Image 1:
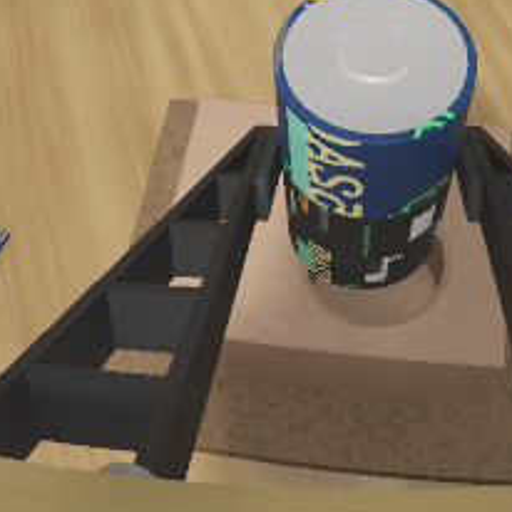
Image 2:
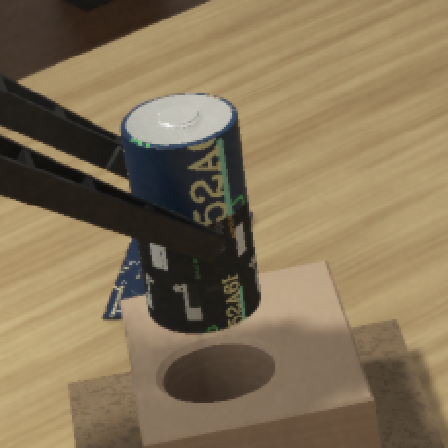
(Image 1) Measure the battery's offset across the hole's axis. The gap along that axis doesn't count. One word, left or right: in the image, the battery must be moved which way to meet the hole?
right

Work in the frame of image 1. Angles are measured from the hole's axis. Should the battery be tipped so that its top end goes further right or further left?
left
